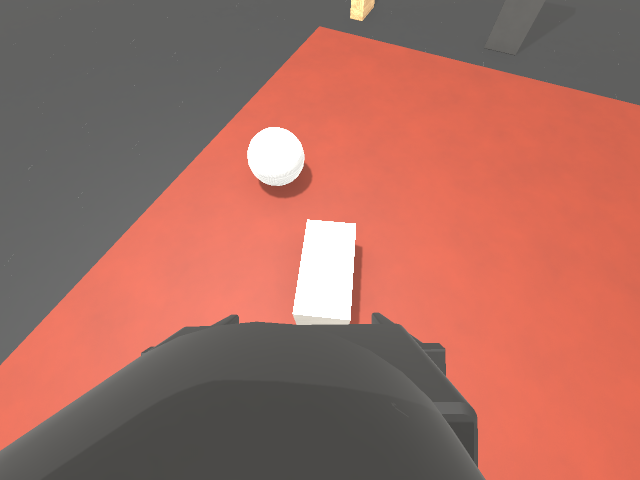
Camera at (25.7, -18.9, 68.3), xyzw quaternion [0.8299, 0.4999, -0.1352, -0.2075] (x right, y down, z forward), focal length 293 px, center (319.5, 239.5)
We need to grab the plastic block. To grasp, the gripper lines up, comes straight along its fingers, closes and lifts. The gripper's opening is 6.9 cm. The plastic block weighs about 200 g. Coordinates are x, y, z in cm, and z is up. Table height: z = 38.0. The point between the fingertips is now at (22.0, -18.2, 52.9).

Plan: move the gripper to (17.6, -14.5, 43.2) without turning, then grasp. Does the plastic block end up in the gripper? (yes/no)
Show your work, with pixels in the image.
Open fingertips: (288, 283) and (365, 282)
Their height above the table: 5.2 cm
Way in: clear.
Between the pads: nothing. They close 0.6 cm short of it.
Answer: no

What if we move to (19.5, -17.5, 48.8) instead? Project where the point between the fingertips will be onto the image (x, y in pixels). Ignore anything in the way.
(301, 298)

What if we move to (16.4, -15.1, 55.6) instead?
(306, 190)
